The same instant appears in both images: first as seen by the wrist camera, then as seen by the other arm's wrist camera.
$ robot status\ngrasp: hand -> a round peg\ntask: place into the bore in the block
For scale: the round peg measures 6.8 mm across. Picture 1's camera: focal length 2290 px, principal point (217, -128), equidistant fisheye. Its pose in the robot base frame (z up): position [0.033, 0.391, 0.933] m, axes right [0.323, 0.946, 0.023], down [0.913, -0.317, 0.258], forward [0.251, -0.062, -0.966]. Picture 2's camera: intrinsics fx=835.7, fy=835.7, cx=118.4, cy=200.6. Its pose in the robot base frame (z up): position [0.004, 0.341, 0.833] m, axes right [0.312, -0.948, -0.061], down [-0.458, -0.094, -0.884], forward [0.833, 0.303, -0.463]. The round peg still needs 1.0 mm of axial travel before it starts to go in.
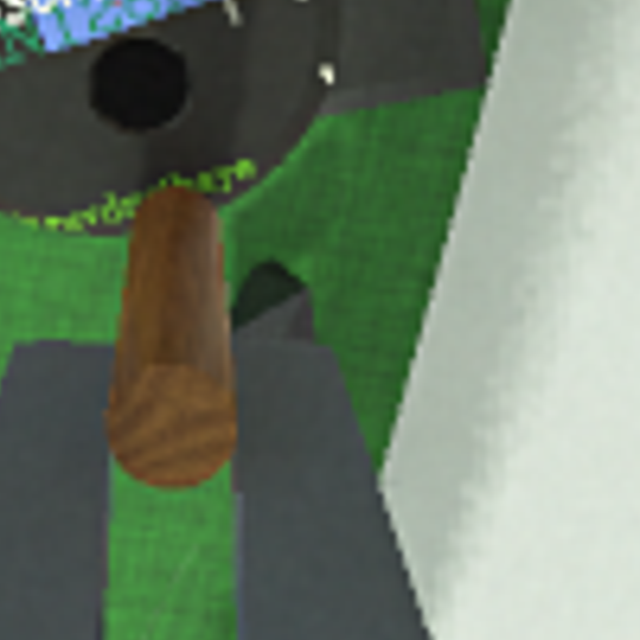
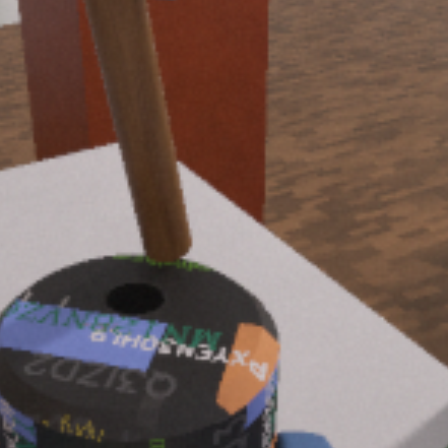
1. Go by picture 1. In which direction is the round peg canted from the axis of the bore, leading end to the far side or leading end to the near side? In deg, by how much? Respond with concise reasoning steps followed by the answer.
If it were straight, the round peg would be seen about 24° from end-on
It's seen about 10° from end-on
Its back end leans 24 - 10 = 14° to the near side, so its leading end points to the far side
Final answer: 14 deg to the far side
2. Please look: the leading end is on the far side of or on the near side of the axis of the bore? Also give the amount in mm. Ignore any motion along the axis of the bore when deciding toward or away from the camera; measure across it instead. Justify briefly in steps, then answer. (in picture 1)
Picture 1: leading end at (176, 230), bore at (140, 85)
Picture 2: leading end at (167, 245), bore at (134, 295)
Let g be the gap along the axis, d the offset away from picture 1's camera, and s the offset to the right in picture 1
s ≈ 3.0 mm
In picture 1 it looks 10.8 mm out along the axis: 0.35 g + 0.94 d - 0.02 s = 10.8
In picture 2 it looks 6.7 mm out along the axis: 0.83 g + 0.43 d + 0.36 s = 6.7
Solving: g = 1.0 mm, d = 11.2 mm
Final answer: 11.2 mm to the far side
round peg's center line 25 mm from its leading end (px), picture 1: (174, 299)
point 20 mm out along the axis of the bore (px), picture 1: (134, 192)
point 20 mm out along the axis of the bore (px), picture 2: (128, 153)
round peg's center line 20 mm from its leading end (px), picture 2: (142, 127)
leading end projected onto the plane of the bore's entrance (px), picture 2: (167, 251)
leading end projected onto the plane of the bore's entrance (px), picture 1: (176, 225)
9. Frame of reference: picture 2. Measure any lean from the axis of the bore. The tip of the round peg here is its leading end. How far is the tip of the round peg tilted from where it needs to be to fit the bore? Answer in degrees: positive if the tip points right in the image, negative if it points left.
+8°
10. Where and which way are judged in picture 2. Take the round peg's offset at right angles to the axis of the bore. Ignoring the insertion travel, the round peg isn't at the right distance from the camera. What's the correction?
Bring it closer to the camera.
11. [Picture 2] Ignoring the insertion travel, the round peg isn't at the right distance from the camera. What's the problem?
It's too far from the camera.
